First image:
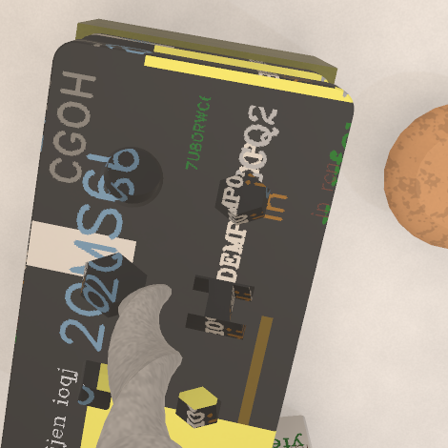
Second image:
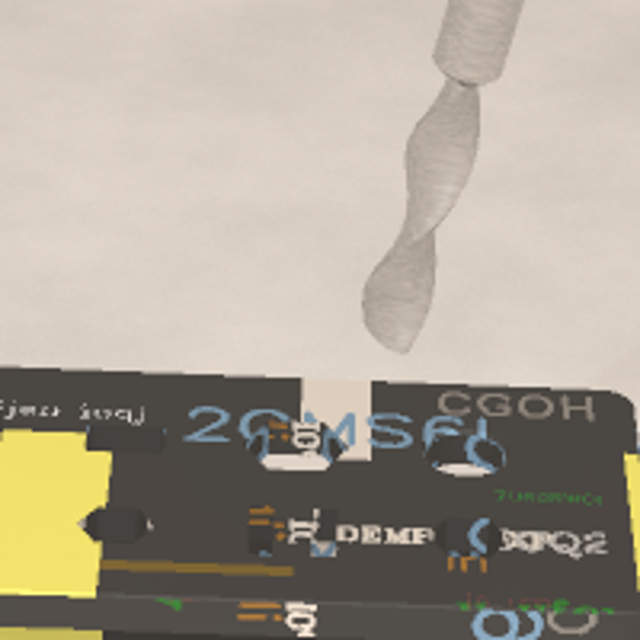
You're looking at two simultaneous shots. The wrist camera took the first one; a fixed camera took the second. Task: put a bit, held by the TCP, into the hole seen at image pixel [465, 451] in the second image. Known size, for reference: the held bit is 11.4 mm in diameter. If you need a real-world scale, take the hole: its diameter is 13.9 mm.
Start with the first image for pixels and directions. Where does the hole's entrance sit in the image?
(131, 177)

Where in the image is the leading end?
(144, 300)

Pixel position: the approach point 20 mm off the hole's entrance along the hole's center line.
(119, 207)

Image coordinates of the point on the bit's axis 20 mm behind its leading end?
(144, 345)

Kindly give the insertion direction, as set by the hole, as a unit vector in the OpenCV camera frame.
[0.10, -0.18, 0.98]

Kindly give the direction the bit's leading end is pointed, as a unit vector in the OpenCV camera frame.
[0.00, 0.00, 1.00]

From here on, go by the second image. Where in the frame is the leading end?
(385, 334)

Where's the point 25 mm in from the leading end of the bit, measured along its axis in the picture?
(423, 209)

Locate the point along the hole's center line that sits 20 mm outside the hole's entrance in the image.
(472, 350)

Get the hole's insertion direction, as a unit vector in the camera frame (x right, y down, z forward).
[-0.08, 0.90, 0.44]

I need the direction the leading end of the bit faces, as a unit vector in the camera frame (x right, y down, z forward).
[-0.28, 0.84, 0.47]

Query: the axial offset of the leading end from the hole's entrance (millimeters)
27

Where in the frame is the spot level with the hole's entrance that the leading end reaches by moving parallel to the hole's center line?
(377, 475)

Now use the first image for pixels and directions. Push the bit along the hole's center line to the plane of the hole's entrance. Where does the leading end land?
(156, 241)

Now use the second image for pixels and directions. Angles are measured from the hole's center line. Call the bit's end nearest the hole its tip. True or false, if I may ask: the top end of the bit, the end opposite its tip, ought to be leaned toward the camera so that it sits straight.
False

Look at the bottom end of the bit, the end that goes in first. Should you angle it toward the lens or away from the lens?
toward

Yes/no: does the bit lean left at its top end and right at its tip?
no

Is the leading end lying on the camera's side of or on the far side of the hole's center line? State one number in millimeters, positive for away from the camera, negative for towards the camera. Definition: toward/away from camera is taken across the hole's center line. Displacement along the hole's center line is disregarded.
-9

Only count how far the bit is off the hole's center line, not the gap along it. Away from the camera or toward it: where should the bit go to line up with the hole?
Away from it
